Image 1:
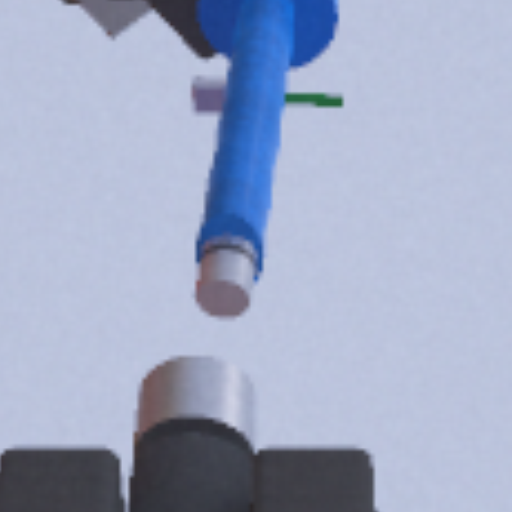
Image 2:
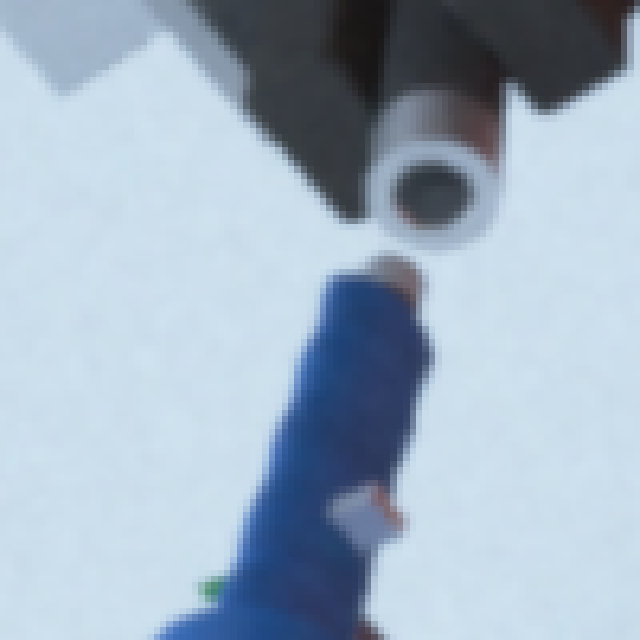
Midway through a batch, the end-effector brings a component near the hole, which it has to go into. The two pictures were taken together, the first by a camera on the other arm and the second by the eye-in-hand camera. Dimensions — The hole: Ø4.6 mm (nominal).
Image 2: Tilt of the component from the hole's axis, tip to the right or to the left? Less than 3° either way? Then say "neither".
Right
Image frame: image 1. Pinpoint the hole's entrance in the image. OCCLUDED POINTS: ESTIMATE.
(197, 398)
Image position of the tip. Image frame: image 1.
(222, 299)
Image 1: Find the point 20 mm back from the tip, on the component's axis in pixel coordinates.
(251, 120)
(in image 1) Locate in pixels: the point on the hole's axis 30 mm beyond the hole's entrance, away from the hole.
(213, 134)
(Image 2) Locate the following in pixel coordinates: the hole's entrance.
(433, 196)
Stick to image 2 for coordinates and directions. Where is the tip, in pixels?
(392, 281)
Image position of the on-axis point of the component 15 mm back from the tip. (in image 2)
(341, 446)
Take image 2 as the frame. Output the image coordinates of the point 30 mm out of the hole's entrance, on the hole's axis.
(398, 531)
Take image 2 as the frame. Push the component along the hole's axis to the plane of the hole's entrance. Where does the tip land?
(403, 195)
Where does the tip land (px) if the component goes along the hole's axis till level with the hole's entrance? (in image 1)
(218, 386)
